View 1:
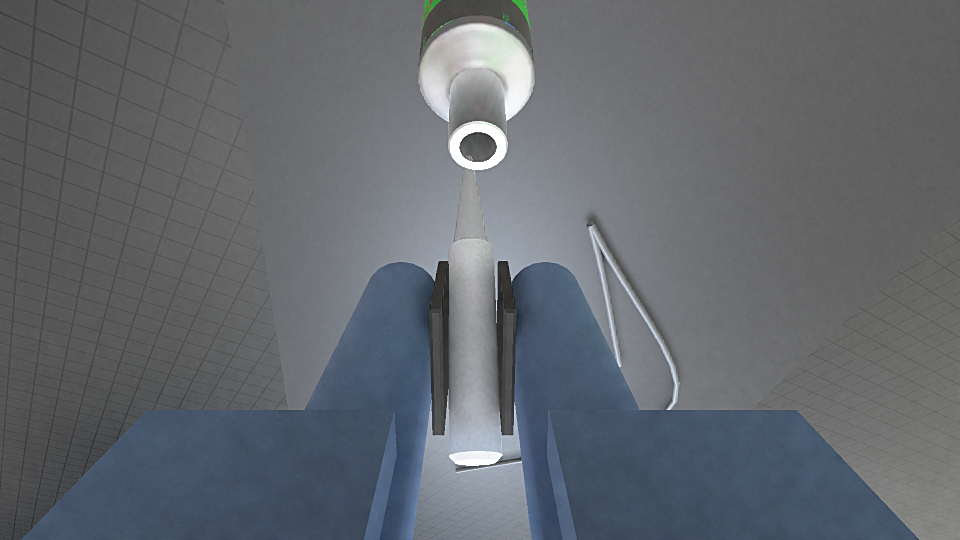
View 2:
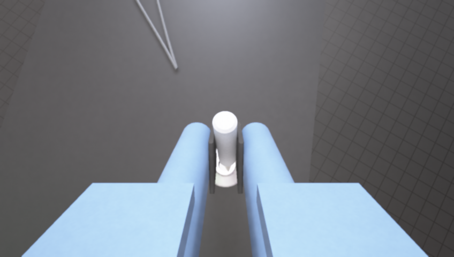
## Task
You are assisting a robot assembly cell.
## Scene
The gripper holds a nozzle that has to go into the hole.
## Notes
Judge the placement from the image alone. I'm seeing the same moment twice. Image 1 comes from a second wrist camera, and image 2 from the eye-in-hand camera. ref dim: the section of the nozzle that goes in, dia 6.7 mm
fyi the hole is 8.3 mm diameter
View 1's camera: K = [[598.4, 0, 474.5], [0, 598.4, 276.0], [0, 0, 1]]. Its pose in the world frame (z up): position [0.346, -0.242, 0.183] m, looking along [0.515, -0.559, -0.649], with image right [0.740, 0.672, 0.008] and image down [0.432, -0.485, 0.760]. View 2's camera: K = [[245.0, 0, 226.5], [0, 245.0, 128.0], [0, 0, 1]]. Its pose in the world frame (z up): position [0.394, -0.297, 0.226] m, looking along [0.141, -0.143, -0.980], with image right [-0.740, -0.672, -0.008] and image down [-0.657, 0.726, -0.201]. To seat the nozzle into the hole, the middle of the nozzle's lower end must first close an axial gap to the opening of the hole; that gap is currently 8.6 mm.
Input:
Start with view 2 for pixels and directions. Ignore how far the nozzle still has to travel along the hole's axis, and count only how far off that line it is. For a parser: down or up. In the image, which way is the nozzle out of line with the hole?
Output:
down
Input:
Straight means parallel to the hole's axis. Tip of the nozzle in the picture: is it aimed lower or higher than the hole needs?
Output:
lower
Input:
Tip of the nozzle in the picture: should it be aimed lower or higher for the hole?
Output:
higher
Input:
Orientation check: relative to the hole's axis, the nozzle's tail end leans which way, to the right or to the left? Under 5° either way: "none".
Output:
none
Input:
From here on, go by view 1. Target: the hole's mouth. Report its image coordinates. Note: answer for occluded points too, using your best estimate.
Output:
[477, 147]
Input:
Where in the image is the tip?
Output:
[468, 157]
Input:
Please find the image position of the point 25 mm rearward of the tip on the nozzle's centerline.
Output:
[471, 266]
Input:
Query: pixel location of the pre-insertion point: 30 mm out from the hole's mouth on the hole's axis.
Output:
[479, 247]
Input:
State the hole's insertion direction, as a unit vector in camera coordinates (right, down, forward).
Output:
[-0.01, -0.76, 0.65]
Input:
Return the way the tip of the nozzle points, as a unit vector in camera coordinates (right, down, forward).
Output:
[-0.02, -0.90, 0.44]
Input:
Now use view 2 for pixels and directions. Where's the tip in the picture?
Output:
[228, 170]
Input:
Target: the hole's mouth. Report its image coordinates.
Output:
[224, 164]
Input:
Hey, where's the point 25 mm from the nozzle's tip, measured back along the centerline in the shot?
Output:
[227, 155]
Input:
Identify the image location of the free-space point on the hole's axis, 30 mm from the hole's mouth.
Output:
[223, 160]
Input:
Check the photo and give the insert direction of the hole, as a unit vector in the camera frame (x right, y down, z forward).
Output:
[0.01, 0.20, 0.98]
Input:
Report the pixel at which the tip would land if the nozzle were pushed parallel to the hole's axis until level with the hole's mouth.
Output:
[228, 171]
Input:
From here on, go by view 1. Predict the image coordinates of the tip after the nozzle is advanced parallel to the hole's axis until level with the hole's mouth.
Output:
[468, 131]
